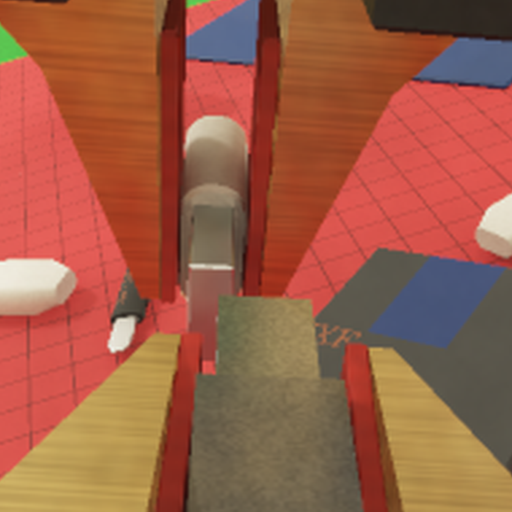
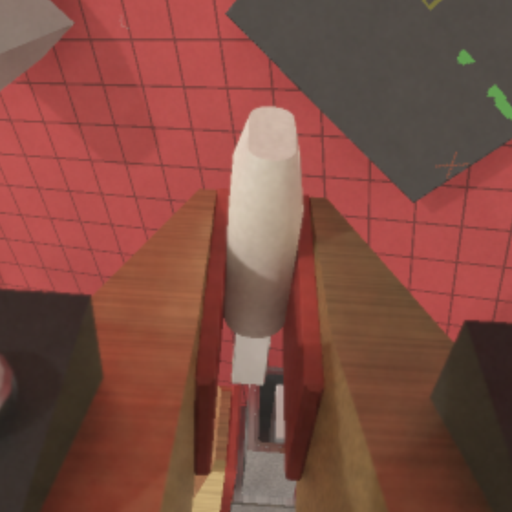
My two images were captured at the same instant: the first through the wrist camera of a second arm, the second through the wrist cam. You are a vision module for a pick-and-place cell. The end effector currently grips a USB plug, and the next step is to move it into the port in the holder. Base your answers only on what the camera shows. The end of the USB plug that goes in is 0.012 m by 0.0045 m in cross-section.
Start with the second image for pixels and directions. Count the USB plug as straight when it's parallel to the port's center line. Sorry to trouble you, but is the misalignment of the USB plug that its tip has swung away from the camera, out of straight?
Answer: Yes

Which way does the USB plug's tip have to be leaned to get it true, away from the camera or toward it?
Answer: Toward

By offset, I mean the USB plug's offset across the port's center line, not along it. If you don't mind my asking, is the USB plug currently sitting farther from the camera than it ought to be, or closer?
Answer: farther

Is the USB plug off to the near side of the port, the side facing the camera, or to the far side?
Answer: far
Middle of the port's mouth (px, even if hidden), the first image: [259, 369]
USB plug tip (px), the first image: [209, 316]
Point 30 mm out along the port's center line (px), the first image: [254, 216]
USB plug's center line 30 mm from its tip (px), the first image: [215, 175]
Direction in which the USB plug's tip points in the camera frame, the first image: [0.02, 0.71, -0.71]
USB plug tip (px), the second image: [249, 349]
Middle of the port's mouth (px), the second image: [275, 407]
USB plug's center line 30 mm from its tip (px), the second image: [267, 177]
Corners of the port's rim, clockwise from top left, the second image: [260, 373], [291, 375], [292, 444], [258, 442]
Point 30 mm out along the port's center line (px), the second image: [300, 259]
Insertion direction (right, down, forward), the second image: [-0.08, 0.73, 0.67]
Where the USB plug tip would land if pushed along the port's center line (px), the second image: [244, 395]
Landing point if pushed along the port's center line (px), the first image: [206, 382]
